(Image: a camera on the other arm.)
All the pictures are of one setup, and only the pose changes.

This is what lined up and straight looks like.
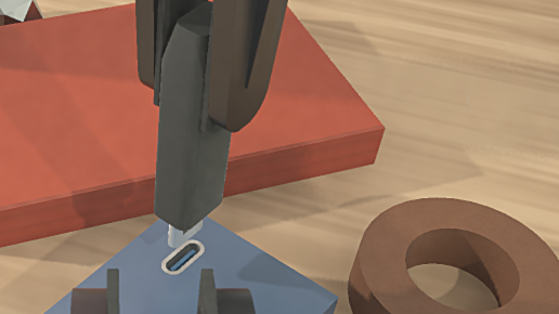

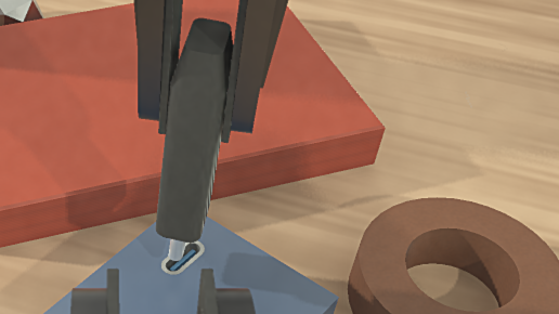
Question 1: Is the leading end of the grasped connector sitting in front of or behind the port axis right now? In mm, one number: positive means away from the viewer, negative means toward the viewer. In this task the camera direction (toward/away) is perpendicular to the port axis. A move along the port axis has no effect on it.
-1.2
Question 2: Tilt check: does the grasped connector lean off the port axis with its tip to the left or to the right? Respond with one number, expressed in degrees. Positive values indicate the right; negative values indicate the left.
-2
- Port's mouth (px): [183, 257]

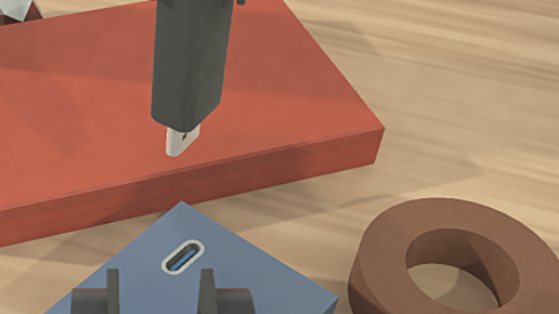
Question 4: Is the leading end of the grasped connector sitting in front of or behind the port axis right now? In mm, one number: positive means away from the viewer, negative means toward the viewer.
5.0
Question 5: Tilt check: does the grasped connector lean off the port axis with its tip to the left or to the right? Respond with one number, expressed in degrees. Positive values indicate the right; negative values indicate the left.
0
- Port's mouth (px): [183, 257]

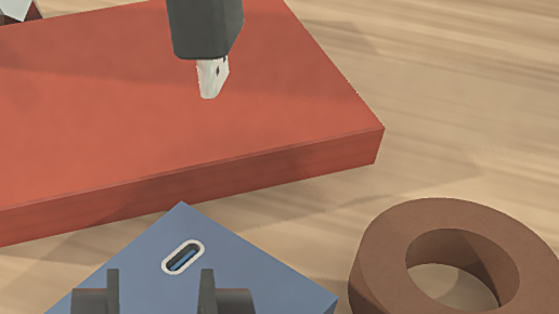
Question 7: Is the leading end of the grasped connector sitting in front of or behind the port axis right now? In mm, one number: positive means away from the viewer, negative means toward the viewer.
-2.8
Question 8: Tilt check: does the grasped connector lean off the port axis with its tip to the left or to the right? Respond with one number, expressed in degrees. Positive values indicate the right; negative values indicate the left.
12
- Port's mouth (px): [183, 257]

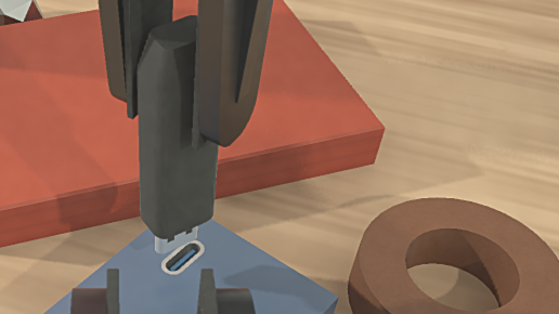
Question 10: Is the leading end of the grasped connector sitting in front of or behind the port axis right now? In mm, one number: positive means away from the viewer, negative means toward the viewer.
-2.3
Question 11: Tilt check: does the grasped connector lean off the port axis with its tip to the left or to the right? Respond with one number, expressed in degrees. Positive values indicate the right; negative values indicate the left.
2
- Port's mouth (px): [183, 257]

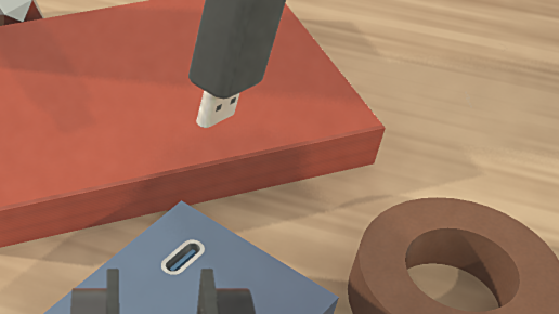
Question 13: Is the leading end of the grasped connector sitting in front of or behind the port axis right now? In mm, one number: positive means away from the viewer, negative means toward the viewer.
3.9
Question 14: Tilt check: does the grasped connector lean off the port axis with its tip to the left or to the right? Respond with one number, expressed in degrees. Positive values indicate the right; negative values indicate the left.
-7
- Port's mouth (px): [183, 257]

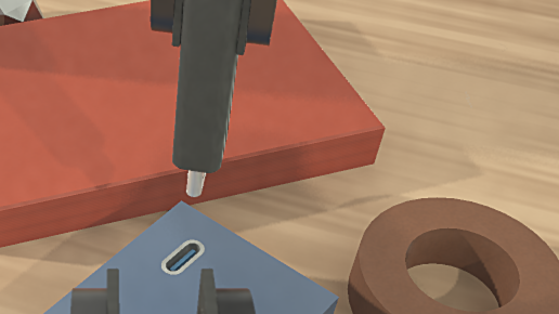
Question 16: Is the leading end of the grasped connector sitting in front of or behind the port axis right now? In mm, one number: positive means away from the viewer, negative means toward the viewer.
1.8
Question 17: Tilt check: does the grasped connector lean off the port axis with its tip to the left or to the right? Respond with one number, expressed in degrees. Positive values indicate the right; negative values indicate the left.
0
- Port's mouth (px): [183, 257]

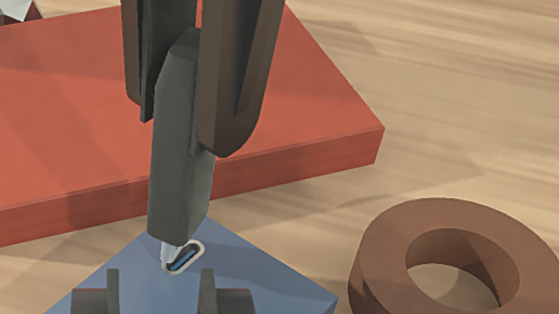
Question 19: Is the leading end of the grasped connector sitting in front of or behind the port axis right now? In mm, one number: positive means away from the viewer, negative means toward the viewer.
0.6
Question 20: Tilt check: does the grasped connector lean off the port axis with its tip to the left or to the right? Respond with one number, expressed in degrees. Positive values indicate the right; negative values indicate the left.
-1
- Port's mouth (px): [183, 257]
